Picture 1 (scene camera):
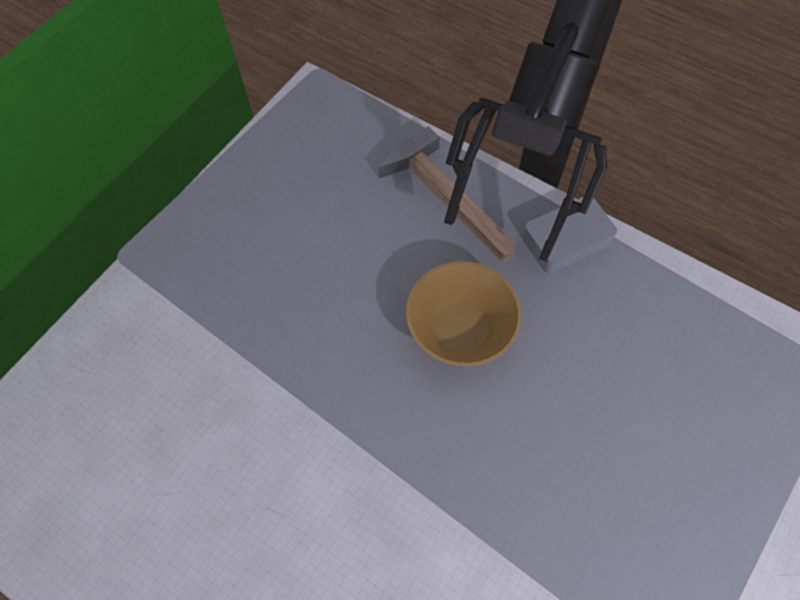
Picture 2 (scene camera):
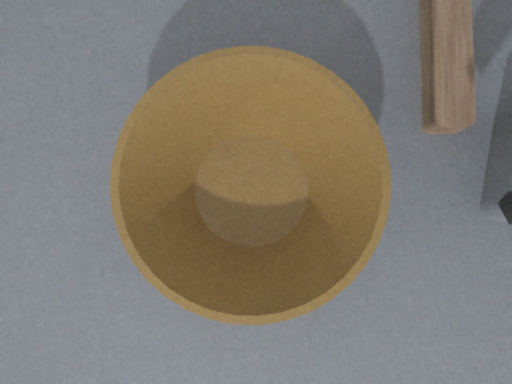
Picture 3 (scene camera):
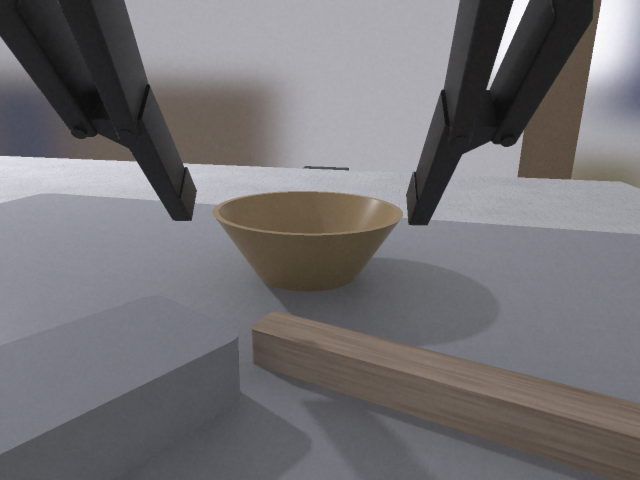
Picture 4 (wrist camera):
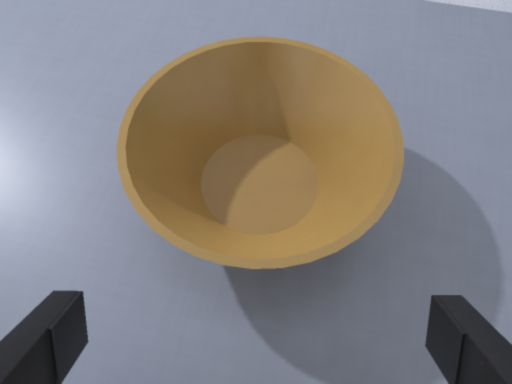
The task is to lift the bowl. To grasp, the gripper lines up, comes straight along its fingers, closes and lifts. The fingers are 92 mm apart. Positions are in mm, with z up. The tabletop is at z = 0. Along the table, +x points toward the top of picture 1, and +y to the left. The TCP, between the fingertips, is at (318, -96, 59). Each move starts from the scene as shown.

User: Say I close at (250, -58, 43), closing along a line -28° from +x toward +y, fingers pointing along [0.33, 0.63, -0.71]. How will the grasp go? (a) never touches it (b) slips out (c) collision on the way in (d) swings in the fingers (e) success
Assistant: c

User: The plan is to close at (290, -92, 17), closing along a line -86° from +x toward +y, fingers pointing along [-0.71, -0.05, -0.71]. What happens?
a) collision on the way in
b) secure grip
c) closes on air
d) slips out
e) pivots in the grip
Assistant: a
